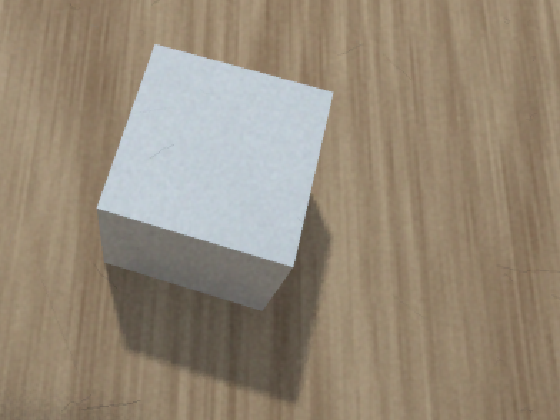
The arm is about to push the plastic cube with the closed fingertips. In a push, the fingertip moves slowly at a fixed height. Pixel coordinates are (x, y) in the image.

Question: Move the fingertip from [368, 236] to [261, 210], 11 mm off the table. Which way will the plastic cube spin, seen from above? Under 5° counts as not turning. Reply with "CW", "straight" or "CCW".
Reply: straight
